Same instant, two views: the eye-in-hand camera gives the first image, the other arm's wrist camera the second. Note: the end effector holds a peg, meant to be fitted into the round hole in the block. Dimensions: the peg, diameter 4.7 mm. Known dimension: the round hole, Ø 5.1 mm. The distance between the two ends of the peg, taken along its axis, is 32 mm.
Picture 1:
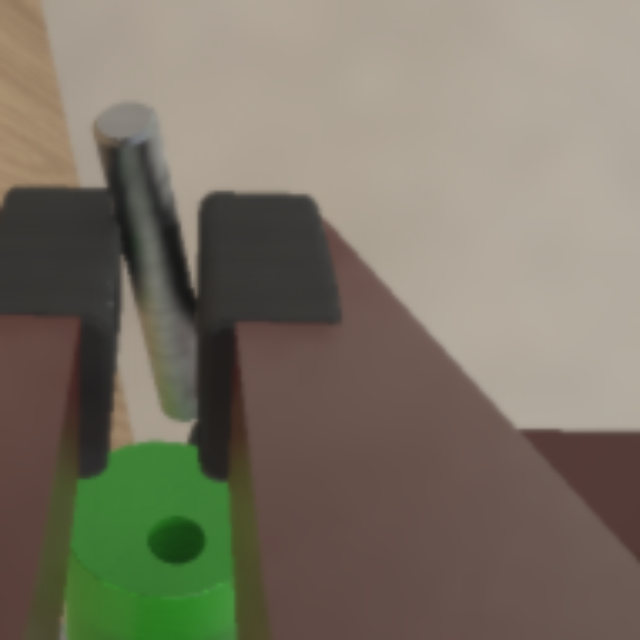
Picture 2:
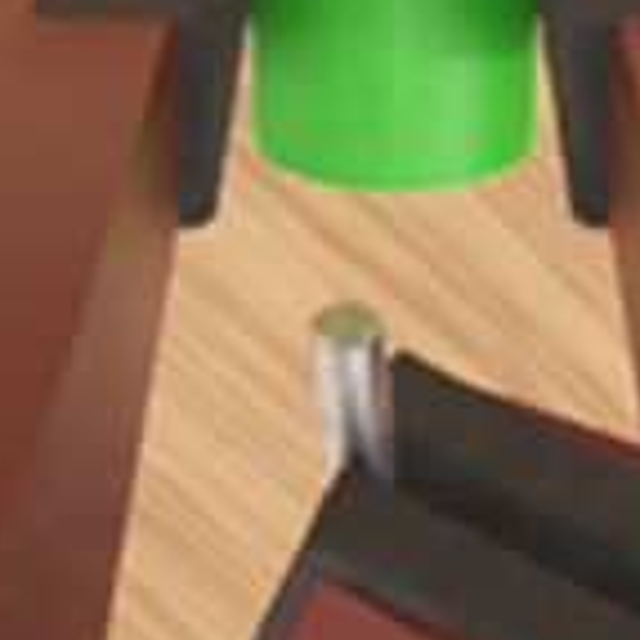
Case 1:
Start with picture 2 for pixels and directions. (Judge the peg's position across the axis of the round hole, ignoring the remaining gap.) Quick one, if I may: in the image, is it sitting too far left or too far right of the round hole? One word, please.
left
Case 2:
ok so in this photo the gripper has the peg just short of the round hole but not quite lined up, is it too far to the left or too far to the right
too far to the left
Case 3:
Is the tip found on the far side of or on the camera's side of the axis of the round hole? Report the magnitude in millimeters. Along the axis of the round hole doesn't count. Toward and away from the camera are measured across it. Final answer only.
0.7 mm to the far side
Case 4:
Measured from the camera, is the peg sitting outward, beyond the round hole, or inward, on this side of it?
Outward
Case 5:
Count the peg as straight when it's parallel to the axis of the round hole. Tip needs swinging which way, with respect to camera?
Away from the camera.
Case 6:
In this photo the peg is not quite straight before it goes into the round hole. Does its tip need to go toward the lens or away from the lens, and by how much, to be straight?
Away from the lens, 9.4°
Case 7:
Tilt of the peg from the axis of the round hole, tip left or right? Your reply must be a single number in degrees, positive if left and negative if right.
+4.2
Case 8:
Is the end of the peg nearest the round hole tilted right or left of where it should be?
left
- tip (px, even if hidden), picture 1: [188, 402]
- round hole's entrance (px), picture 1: [176, 540]
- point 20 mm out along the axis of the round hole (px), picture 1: [183, 385]
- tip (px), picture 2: [344, 320]
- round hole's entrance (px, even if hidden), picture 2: [430, 144]
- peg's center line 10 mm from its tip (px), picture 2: [357, 447]
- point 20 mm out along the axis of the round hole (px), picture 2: [428, 441]
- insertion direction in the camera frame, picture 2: [0.00, -0.96, -0.29]
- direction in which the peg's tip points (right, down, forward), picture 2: [-0.07, -0.89, -0.44]
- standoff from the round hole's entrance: 12.0 mm
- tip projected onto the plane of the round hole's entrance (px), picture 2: [343, 139]
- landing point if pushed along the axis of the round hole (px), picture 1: [183, 492]
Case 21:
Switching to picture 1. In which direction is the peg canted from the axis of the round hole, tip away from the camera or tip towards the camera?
away
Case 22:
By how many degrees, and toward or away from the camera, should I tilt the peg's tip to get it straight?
2.2 degrees, toward the camera.
